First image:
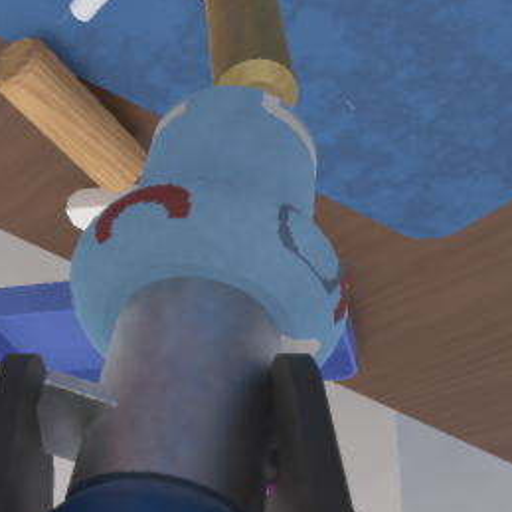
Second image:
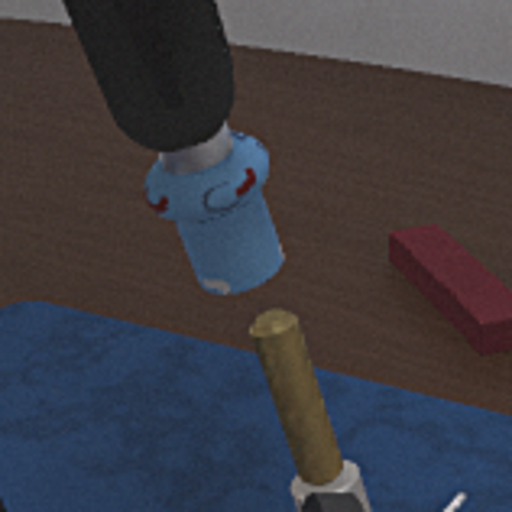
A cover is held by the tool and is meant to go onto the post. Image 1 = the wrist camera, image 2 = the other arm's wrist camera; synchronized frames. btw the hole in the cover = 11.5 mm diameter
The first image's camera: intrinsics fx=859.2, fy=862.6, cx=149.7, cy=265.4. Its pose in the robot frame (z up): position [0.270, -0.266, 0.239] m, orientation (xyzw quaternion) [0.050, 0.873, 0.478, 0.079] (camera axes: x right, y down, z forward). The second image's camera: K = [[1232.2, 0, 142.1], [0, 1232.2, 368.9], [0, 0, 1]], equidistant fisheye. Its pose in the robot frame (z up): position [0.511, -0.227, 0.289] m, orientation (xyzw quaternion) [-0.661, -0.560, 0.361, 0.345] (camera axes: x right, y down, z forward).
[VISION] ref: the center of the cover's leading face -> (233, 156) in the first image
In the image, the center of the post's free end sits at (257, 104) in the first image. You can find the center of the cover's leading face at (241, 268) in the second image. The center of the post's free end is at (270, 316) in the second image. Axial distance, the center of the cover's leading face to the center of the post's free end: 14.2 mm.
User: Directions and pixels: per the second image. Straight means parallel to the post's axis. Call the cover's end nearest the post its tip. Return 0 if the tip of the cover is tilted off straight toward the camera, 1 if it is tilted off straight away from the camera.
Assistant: 1

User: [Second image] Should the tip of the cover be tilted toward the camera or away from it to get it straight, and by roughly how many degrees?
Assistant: Toward the camera, 10.3°

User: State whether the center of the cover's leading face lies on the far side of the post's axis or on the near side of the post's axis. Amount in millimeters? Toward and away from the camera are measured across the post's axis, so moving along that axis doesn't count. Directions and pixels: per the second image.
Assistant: Near side, 4 mm

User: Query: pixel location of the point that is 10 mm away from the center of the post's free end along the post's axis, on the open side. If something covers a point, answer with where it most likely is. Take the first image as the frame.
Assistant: (264, 150)

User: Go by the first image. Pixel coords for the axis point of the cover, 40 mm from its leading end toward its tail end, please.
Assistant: (177, 442)

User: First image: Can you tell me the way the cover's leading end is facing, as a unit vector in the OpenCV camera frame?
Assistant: [0.18, -0.67, 0.72]

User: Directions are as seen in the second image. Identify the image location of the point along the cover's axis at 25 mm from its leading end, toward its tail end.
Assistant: (203, 168)

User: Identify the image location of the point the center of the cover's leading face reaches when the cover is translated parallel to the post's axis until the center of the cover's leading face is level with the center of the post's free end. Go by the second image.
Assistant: (261, 327)

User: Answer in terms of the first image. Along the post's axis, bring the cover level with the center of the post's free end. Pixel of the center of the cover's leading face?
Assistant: (226, 90)
